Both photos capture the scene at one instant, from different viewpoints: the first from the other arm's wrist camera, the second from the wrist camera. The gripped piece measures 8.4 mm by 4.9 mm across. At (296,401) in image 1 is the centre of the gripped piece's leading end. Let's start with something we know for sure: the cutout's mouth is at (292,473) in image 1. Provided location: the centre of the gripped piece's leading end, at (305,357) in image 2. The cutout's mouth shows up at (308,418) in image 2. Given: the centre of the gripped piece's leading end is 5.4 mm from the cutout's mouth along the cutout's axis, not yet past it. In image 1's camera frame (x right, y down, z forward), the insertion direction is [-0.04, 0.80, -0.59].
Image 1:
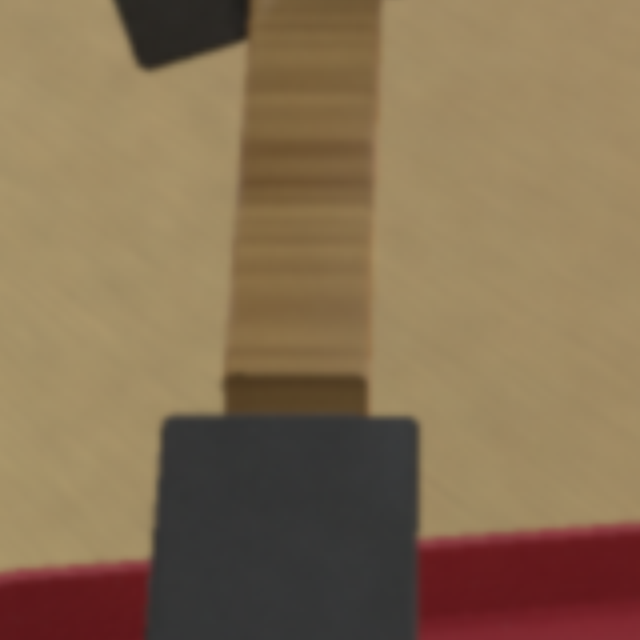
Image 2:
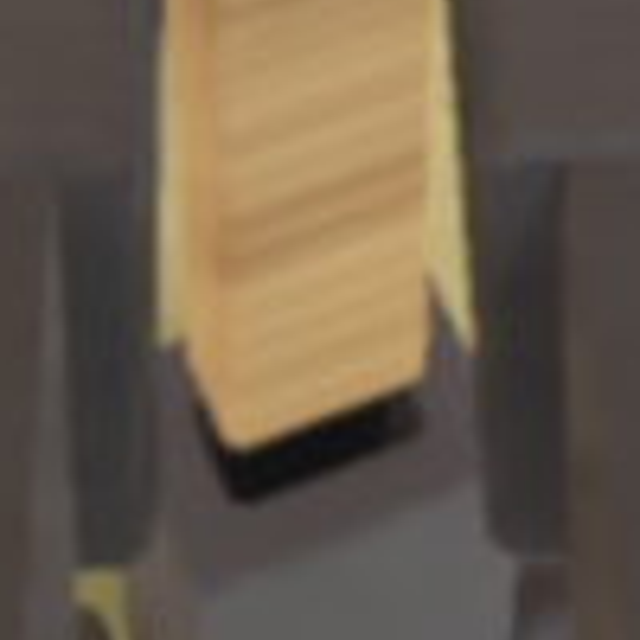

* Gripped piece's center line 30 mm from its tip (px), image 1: (315,47)
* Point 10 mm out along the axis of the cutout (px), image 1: (298,341)
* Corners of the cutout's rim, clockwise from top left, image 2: (184,402), (381,324), (432,433), (233,513)
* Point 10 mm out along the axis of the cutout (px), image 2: (305,307)
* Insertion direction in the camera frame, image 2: [0.01, 0.59, 0.80]
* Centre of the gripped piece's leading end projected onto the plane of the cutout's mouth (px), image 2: (307,416)
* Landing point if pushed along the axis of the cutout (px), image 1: (292,474)
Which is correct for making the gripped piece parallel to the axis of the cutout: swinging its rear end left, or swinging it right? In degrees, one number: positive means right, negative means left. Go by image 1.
0
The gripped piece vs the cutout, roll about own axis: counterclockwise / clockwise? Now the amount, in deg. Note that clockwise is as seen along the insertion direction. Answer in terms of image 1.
0°
